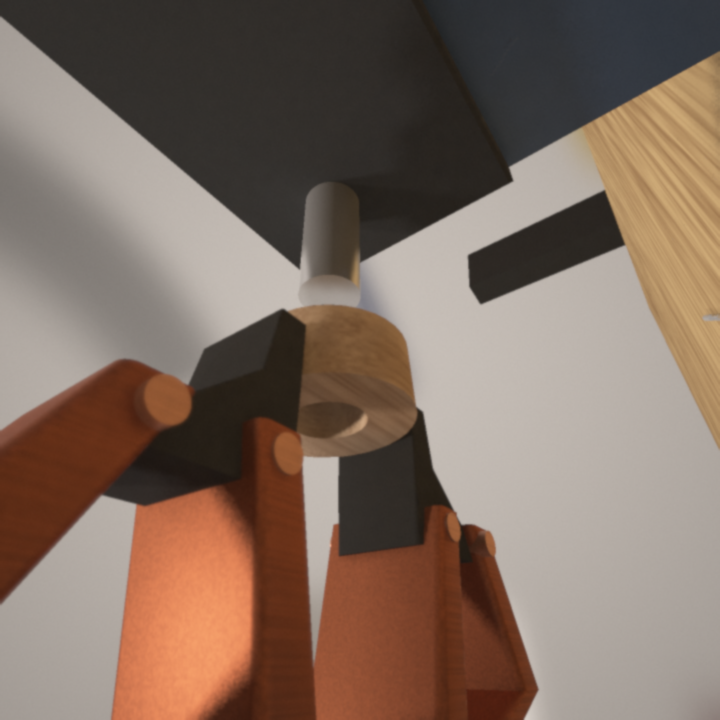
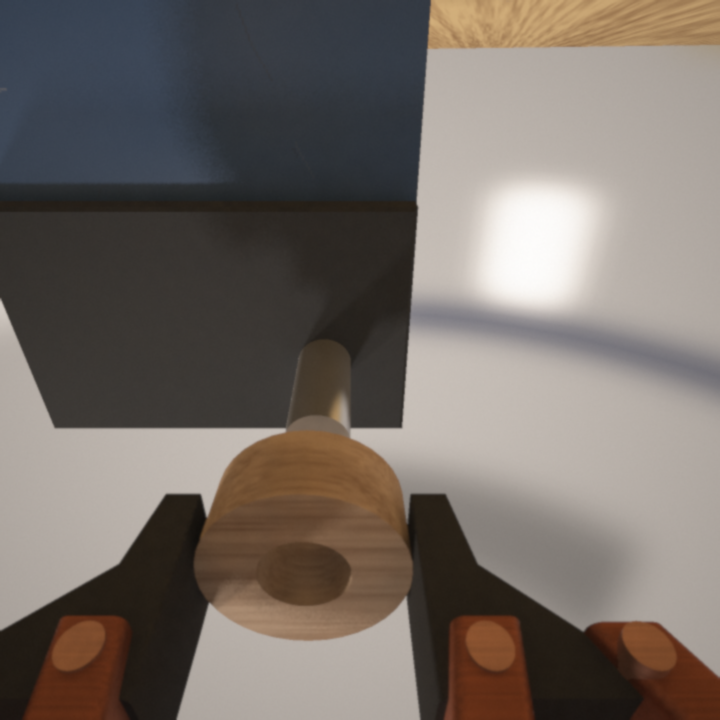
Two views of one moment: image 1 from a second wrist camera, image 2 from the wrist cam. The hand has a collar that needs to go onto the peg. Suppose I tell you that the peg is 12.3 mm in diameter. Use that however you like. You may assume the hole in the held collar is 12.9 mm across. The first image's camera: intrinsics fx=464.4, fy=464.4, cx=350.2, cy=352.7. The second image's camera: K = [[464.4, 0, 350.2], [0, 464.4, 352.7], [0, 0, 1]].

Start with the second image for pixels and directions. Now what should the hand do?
Swing the collar's back end 3.2° away from the camera, pivoting on its leading end. Then guide it straight on.

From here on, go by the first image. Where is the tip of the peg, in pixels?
[329, 296]

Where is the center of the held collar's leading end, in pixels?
[326, 357]

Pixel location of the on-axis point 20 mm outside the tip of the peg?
[326, 384]

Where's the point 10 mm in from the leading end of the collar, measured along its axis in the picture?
[327, 406]

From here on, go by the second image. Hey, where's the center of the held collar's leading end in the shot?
[310, 503]

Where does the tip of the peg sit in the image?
[317, 441]

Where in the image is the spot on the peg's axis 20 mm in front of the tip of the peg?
[308, 532]

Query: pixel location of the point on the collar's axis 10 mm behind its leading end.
[305, 557]

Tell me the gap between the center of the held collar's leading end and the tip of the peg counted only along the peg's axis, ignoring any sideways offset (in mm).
14.5

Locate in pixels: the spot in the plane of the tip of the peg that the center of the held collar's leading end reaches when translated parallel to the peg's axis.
[316, 441]

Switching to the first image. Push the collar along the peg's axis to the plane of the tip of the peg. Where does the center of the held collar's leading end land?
[329, 296]

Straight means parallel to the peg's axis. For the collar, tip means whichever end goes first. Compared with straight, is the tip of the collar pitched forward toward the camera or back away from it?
The tip is pitched back away from the camera.

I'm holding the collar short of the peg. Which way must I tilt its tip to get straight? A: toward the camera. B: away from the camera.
A
